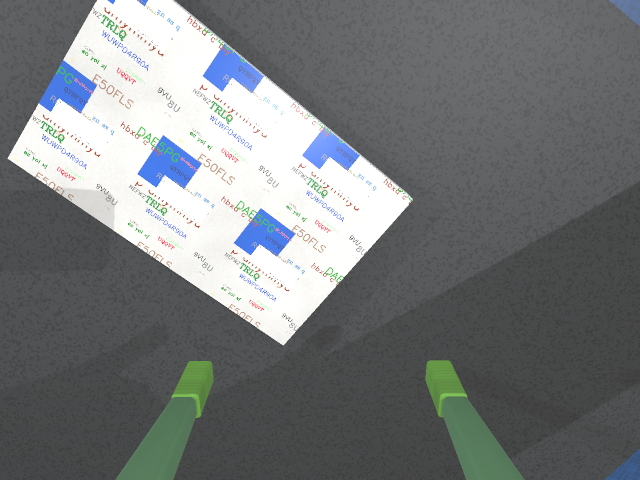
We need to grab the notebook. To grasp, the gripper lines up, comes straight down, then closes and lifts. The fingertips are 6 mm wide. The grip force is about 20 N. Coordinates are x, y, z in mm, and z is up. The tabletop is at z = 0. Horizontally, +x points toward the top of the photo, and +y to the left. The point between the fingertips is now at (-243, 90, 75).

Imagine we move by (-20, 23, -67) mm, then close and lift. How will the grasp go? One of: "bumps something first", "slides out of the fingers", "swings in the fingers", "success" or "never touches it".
slides out of the fingers

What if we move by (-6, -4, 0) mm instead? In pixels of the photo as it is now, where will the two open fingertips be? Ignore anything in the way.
(226, 386) and (435, 385)

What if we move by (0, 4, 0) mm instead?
(203, 371) and (415, 370)

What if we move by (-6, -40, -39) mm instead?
(323, 330) and (493, 330)

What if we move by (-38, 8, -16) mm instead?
(210, 425) and (391, 424)

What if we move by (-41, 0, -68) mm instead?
(248, 358) and (390, 358)

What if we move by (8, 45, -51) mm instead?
(138, 289) and (303, 288)
